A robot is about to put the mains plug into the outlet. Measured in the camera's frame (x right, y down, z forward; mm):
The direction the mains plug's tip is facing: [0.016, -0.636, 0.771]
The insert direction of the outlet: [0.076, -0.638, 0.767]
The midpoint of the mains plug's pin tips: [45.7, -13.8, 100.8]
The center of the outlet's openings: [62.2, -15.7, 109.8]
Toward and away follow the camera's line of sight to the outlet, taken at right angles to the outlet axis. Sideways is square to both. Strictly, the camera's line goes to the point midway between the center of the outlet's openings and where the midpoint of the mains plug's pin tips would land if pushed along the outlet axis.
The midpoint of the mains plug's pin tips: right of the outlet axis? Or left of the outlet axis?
Left
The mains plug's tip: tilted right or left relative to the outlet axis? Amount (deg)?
Left, 3 deg
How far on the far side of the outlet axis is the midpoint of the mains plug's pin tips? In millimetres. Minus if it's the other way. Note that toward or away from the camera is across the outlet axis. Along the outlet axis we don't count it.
-13
